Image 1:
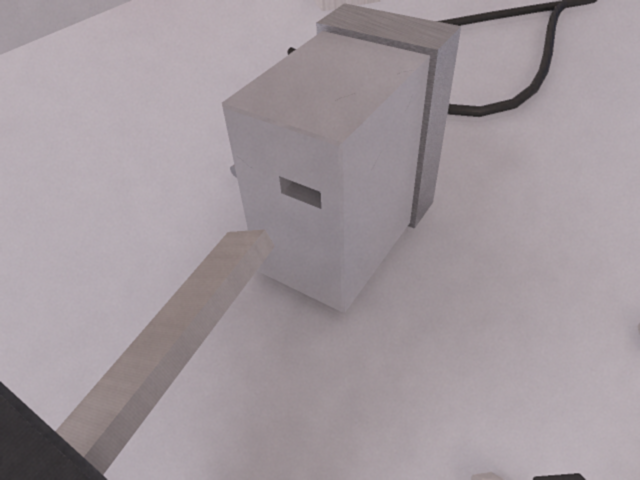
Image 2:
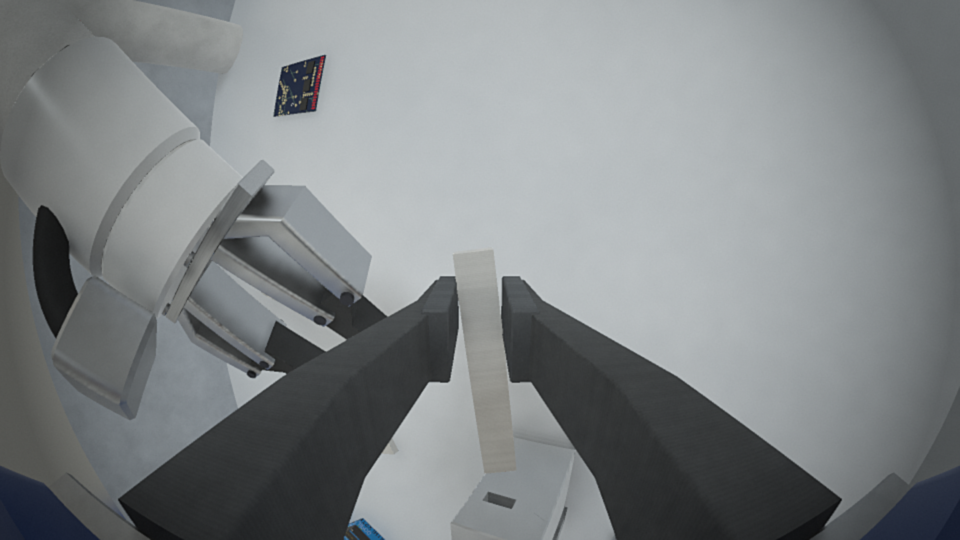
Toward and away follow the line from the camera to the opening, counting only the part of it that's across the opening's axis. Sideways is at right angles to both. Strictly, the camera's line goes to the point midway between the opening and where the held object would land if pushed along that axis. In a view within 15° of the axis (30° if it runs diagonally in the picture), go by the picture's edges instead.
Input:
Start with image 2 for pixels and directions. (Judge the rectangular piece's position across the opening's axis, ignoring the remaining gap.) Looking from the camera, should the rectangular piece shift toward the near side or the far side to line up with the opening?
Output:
Far side
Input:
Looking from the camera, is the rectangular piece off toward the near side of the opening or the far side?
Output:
Near side
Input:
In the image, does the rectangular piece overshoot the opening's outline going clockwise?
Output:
No.
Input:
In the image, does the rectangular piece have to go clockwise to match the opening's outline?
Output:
Yes.
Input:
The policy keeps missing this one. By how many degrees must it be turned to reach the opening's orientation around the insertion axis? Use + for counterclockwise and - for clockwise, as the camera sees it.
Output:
-24.6°
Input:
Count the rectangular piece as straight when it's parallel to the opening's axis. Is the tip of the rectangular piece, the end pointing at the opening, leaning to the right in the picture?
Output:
Yes
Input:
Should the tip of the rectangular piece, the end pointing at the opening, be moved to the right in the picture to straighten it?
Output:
No
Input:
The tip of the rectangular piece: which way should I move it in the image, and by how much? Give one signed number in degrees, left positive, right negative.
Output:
6.9°
